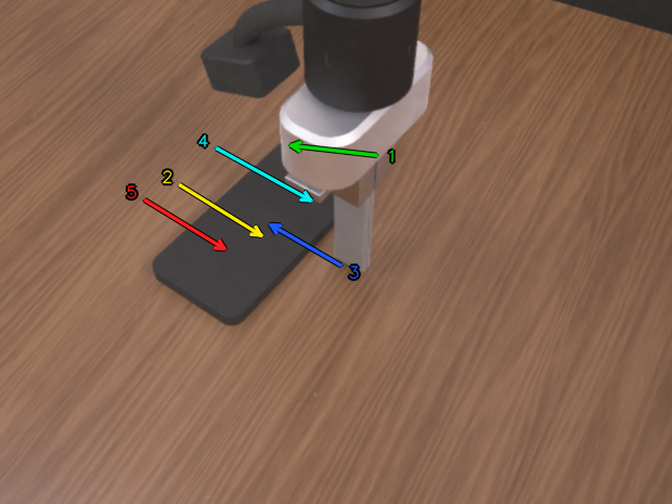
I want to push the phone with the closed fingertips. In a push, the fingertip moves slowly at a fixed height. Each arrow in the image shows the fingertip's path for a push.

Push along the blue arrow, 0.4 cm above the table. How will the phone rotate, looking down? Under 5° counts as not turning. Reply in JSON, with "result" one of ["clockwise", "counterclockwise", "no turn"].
{"result": "no turn"}
